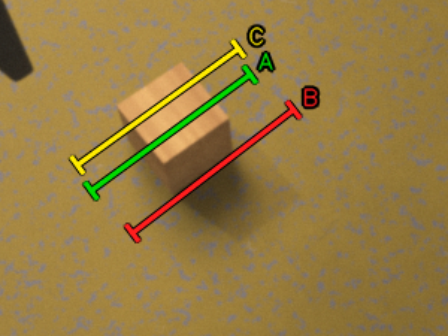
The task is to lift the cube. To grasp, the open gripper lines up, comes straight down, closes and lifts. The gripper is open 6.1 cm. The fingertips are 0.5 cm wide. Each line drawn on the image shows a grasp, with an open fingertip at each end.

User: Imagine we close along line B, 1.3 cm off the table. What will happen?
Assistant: The fingers miss it, and close on air.
